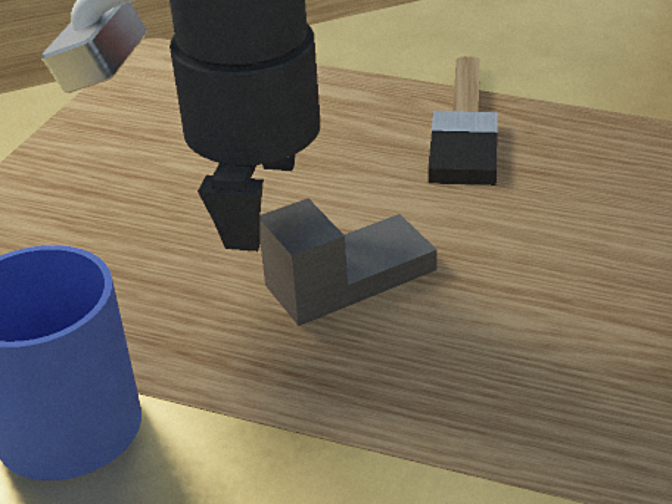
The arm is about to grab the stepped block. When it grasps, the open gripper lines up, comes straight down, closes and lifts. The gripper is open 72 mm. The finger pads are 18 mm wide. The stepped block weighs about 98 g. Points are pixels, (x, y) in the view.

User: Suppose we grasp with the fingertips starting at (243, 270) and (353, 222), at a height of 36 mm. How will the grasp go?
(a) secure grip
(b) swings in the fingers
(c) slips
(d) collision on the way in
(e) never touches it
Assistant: a
